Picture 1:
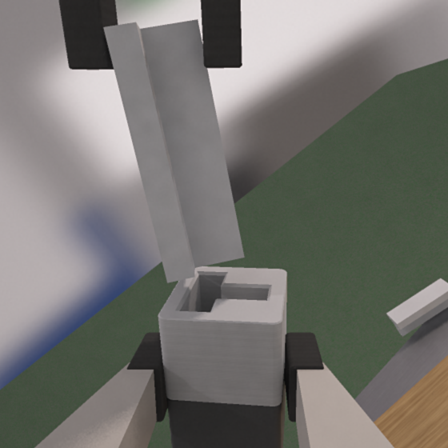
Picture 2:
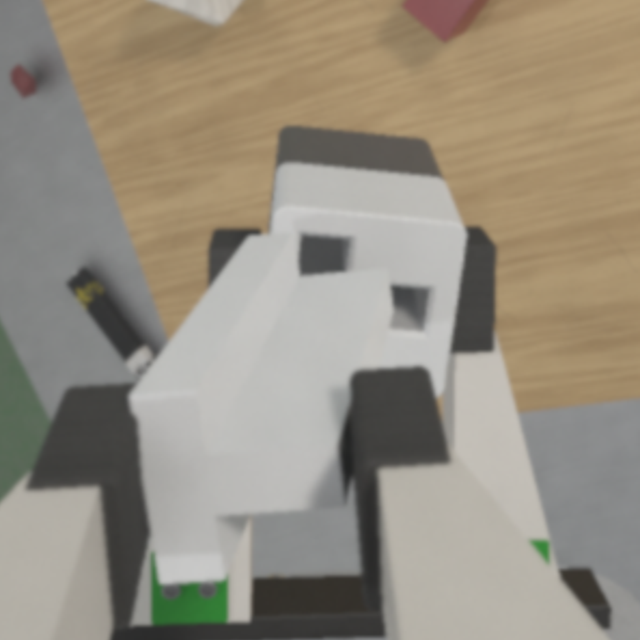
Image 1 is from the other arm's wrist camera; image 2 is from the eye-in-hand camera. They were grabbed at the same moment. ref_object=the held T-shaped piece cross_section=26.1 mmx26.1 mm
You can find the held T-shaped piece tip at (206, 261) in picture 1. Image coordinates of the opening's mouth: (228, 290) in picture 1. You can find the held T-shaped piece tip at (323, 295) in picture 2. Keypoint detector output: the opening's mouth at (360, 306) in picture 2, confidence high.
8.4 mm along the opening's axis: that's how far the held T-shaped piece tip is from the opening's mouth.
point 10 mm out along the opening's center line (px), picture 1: (227, 264)
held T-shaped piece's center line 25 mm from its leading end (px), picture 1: (191, 192)
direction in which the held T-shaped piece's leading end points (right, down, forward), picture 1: [0.17, 0.95, 0.26]
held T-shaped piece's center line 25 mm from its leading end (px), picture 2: (303, 341)
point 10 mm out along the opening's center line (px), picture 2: (363, 327)
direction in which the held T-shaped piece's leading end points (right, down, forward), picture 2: [0.10, -0.14, 0.98]
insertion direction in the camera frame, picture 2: [-0.06, -0.22, 0.97]
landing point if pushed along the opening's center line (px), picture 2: (322, 278)
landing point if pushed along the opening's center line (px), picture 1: (208, 283)
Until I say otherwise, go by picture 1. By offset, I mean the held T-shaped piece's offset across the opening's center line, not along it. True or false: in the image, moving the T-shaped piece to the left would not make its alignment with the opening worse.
False
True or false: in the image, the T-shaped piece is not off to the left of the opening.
False
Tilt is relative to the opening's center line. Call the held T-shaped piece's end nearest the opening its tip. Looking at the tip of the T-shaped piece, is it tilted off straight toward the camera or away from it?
Toward
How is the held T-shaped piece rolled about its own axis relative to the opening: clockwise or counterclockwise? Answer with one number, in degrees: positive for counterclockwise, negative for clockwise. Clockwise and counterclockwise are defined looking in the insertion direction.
+14
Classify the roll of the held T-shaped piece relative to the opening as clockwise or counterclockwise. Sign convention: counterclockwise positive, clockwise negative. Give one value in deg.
+14
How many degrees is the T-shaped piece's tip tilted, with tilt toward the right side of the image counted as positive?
9°
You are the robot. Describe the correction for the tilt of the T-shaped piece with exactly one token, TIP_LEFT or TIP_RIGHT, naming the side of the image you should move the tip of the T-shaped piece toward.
TIP_LEFT
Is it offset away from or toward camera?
Away
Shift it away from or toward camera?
Toward
